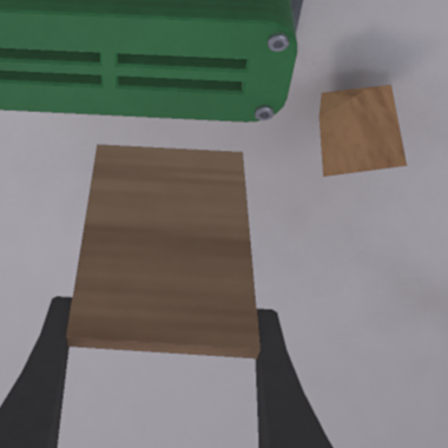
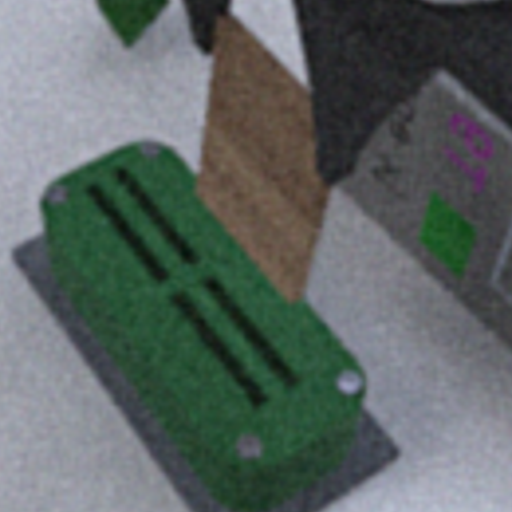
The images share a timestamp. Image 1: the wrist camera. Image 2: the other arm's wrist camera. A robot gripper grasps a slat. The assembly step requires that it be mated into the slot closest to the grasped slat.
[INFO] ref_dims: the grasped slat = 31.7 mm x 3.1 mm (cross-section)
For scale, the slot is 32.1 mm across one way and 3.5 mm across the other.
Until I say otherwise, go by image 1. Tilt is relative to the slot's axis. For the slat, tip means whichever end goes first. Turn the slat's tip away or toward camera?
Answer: toward

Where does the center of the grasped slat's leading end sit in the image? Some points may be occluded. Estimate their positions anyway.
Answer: (169, 152)

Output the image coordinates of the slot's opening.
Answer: (181, 63)

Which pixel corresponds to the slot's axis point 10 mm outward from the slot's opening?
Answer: (181, 92)

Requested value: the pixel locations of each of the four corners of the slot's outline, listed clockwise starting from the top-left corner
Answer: (117, 55), (247, 61), (245, 71), (117, 65)

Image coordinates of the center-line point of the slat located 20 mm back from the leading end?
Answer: (166, 227)

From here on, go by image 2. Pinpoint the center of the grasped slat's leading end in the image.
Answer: (247, 243)

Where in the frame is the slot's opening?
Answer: (249, 328)

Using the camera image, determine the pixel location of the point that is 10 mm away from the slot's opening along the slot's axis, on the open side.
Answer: (251, 302)

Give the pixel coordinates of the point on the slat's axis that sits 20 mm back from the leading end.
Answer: (261, 173)

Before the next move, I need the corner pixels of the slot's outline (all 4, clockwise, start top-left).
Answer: (200, 280), (213, 272), (301, 379), (288, 388)

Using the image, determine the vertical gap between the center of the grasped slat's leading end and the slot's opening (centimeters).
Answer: 2.80

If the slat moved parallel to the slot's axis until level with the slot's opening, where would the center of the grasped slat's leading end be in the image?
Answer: (242, 321)

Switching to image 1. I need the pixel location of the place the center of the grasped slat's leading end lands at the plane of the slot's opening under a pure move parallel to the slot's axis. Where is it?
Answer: (172, 63)

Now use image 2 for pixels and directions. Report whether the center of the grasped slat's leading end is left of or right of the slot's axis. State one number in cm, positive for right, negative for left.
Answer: -0.15

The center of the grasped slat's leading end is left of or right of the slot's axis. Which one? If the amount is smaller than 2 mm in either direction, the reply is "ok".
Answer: ok
